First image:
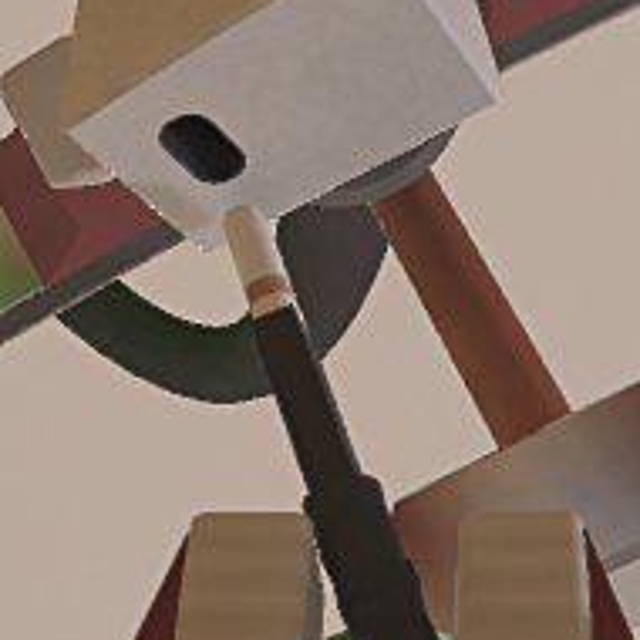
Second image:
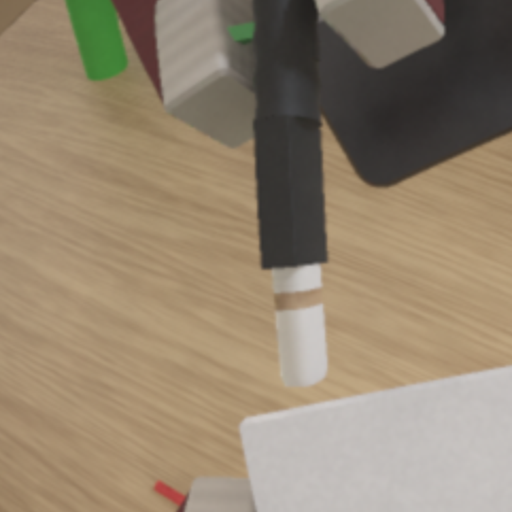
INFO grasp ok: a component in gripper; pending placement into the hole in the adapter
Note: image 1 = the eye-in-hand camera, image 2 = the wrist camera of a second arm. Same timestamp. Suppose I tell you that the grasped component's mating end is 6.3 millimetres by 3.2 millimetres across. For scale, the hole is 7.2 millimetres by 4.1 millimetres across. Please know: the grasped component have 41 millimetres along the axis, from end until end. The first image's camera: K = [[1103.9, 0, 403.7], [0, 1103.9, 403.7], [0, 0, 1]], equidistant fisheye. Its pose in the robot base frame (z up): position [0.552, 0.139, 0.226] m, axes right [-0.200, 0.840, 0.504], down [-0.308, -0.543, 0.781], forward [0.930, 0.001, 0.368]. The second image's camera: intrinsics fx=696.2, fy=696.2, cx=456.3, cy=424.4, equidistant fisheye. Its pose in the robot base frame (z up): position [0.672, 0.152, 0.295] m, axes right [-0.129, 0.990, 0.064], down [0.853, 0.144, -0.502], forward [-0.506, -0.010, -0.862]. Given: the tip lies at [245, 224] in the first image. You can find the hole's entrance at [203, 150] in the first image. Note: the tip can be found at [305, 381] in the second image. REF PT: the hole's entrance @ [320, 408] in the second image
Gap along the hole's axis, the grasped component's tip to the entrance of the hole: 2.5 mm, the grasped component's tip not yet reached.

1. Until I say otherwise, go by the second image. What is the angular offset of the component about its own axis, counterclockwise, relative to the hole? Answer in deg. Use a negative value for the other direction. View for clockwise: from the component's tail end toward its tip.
-19
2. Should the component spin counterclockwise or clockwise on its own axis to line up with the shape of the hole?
counterclockwise
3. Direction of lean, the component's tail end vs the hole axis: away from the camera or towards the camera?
towards
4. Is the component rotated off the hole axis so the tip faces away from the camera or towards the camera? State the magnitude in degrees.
16 degrees away
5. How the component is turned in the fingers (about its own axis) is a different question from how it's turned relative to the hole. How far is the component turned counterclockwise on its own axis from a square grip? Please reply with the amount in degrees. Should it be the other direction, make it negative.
6
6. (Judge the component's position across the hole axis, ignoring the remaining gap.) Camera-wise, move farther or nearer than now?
Farther
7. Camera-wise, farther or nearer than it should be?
Nearer
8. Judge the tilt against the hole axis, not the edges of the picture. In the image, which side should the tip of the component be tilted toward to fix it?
Right
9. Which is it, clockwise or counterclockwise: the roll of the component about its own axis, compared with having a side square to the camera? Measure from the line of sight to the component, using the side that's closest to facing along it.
clockwise
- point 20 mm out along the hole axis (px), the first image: [205, 357]
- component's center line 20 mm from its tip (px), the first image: [324, 447]
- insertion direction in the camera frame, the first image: [-0.13, -0.81, 0.57]
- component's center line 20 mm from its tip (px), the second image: [290, 166]
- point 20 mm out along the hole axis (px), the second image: [287, 224]
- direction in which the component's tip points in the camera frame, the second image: [0.04, 0.97, 0.26]
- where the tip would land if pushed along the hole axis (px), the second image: [310, 406]
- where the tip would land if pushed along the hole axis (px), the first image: [244, 202]
